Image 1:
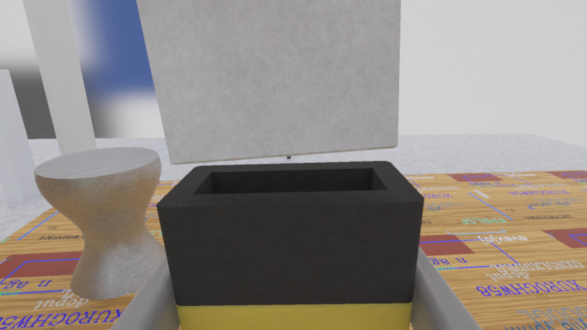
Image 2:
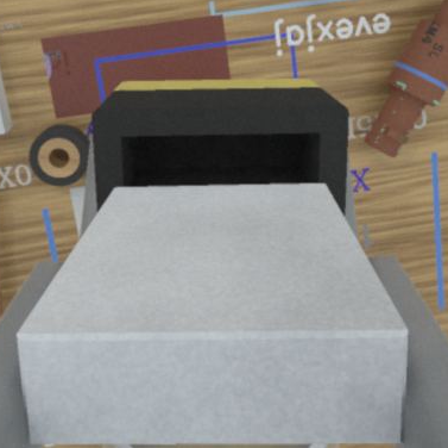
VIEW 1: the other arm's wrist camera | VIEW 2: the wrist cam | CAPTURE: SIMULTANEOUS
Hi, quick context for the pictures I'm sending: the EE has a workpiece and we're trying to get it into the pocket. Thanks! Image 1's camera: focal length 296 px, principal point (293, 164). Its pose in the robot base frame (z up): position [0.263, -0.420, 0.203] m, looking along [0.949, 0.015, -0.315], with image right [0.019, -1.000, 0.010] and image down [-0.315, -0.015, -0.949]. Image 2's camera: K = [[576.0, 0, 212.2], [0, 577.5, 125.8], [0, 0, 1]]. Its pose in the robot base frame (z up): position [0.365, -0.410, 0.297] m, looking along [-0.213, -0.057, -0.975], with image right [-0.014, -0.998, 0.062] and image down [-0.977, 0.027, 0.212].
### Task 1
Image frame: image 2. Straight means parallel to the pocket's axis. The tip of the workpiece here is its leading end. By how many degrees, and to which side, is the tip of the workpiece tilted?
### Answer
3° to the right
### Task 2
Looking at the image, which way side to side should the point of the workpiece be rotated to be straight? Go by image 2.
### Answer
Left
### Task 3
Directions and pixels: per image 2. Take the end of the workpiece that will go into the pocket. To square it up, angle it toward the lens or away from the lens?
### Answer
Toward the lens
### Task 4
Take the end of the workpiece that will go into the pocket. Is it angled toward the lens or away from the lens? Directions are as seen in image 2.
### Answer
Away from the lens
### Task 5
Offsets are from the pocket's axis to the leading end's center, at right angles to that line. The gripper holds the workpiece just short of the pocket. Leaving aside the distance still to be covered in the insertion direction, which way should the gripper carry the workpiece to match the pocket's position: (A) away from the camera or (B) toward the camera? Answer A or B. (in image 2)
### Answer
B
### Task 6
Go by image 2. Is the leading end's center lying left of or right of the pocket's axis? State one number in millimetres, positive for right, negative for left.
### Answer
-1
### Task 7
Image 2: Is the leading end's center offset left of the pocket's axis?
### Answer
Yes
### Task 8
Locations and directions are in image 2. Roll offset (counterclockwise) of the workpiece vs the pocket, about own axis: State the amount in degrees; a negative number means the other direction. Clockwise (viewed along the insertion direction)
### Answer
1
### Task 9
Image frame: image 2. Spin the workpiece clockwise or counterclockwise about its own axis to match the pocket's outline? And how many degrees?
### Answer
Clockwise, 1°
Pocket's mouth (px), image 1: (290, 180)
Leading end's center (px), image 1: (284, 148)
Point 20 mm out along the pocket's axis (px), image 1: (286, 95)
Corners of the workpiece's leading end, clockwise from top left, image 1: (175, 165), (196, 149), (376, 135), (393, 148)
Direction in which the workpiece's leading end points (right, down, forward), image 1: [0.08, 0.95, 0.29]
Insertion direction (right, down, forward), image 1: [0.03, 0.95, 0.32]
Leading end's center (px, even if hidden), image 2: (220, 217)
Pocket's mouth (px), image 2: (221, 166)
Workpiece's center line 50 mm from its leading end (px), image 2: (213, 362)
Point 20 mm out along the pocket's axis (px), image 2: (224, 198)
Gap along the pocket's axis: 10 mm
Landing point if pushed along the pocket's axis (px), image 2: (218, 200)
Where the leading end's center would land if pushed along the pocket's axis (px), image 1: (286, 193)
